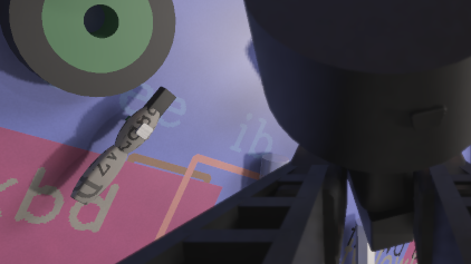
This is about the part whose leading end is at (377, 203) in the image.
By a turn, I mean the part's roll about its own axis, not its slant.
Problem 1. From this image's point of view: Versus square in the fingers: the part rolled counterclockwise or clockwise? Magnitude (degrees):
Counterclockwise, 17 degrees
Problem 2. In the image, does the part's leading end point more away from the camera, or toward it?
Away
